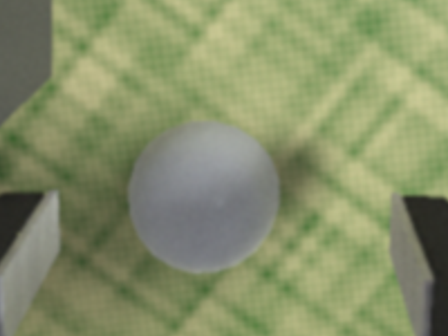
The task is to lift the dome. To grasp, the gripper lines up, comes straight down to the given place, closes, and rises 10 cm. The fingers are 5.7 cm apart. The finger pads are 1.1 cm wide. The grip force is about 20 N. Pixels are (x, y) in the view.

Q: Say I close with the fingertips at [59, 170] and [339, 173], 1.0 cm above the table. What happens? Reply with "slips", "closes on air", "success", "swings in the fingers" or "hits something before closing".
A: slips
